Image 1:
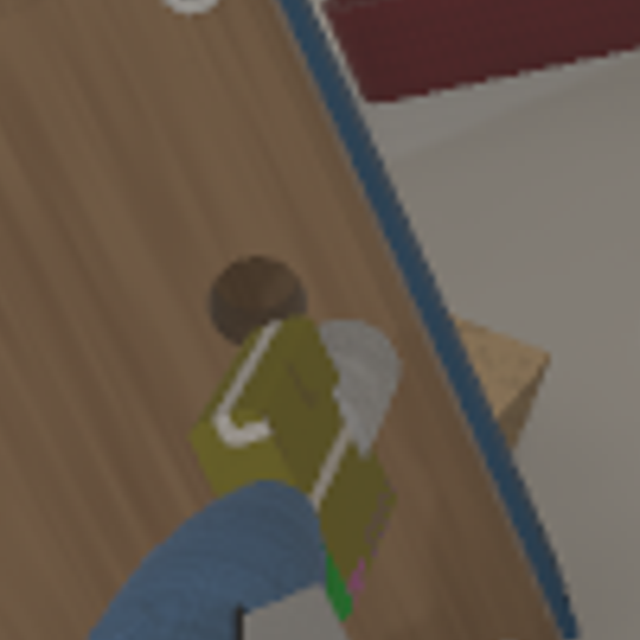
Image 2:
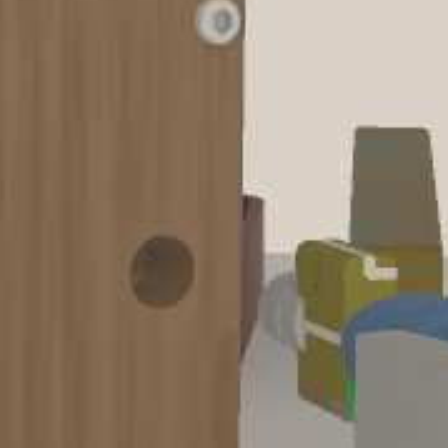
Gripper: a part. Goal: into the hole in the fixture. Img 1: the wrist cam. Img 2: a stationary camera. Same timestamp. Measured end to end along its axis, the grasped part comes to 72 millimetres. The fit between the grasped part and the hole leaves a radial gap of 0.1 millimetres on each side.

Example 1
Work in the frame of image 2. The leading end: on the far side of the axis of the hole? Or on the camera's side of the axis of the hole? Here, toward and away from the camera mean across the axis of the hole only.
far side
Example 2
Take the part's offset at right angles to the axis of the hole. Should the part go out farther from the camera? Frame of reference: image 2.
No
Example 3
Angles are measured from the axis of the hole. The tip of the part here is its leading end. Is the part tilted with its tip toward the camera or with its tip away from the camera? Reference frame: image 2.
It's tilted 15.5° with its tip away from the camera.
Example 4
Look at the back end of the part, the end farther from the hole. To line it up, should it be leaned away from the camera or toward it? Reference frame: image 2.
Away
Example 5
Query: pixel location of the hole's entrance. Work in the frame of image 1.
[257, 304]
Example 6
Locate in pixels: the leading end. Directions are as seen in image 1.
[349, 364]
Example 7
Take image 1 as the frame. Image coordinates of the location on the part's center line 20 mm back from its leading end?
[296, 473]
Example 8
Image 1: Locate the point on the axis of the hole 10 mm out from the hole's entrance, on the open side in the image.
[259, 342]
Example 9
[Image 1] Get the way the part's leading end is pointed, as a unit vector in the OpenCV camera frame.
[0.26, -0.36, 0.90]
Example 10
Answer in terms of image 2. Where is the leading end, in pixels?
[292, 307]
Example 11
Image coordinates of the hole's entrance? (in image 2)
[162, 272]
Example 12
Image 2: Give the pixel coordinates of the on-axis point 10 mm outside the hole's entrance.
[207, 283]
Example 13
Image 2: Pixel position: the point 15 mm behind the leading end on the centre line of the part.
[333, 324]
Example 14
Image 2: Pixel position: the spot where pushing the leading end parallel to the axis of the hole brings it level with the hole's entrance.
[212, 286]
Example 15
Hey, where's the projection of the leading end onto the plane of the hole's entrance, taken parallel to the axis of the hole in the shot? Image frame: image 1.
[338, 295]
